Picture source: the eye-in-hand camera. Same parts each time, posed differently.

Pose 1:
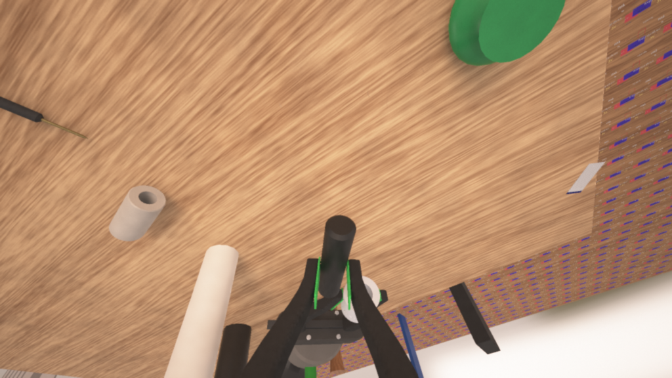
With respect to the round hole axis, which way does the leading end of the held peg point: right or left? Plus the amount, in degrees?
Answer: 1° left
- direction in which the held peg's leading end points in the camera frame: [-0.10, 0.69, 0.71]
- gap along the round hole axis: 11.8 mm

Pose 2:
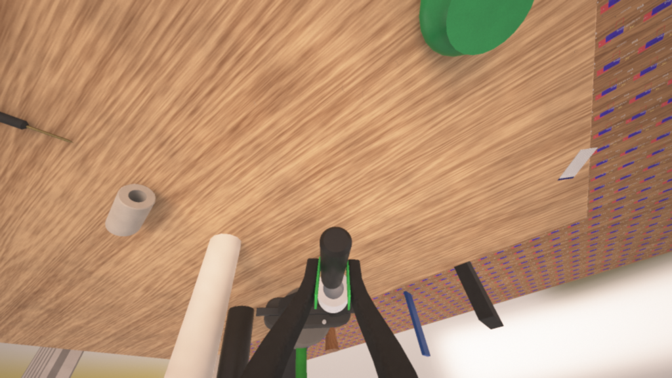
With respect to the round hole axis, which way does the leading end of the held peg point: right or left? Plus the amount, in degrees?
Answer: 1° left
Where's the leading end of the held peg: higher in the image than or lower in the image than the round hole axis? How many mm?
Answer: 2.1 mm higher
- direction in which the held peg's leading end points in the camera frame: [-0.04, 0.54, 0.84]
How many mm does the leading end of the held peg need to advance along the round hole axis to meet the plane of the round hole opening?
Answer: Hard to tell when looking along the axis: roughly 2 to 24 mm. A look from the side would help.

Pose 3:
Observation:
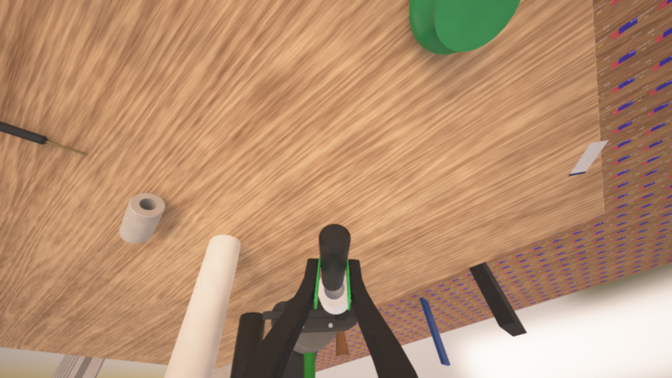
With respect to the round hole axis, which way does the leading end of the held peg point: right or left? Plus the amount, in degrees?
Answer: 4° left
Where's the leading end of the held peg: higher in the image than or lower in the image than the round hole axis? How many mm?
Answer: 0.1 mm higher
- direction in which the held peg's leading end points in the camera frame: [-0.02, 0.58, 0.82]
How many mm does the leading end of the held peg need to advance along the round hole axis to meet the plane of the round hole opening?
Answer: Hard to tell when looking along the axis: roughly 3 to 25 mm. A look from the side would help.
